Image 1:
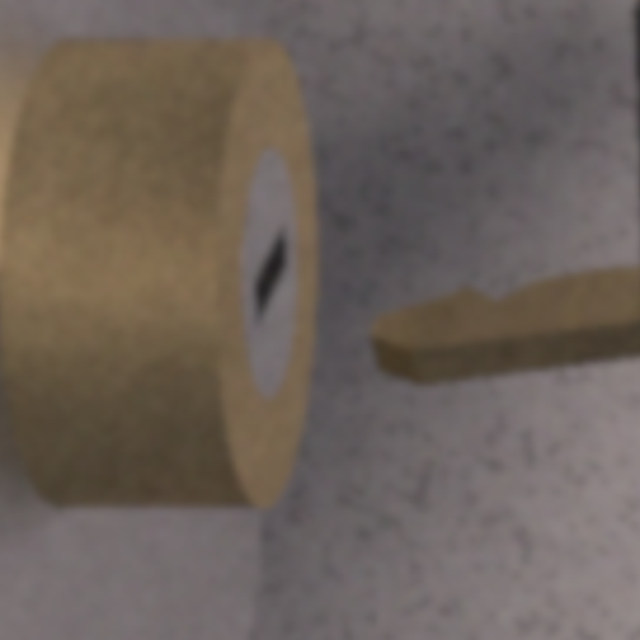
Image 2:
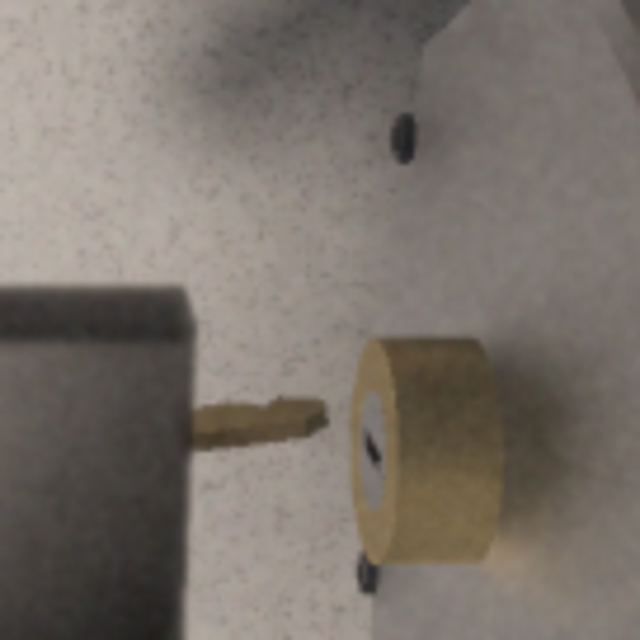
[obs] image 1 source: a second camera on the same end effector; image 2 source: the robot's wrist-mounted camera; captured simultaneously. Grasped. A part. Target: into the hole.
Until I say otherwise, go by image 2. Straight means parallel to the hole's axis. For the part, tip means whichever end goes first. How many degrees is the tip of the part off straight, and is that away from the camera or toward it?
3.4°, toward the camera
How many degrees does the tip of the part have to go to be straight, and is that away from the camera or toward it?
3.4°, away from the camera
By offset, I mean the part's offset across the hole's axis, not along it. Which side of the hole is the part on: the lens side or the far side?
the lens side
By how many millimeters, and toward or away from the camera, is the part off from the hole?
1 mm toward the camera.
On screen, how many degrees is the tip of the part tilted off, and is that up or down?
7.3°, up
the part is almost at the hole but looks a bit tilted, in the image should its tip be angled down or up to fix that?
its tip should be angled down.
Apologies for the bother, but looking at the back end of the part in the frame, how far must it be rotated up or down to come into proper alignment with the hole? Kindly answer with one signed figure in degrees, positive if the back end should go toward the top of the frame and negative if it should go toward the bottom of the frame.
+7.3°
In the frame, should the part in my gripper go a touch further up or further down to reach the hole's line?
down
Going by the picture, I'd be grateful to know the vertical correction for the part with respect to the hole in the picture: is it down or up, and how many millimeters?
Down, 5 mm
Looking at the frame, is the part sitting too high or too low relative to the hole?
Too high
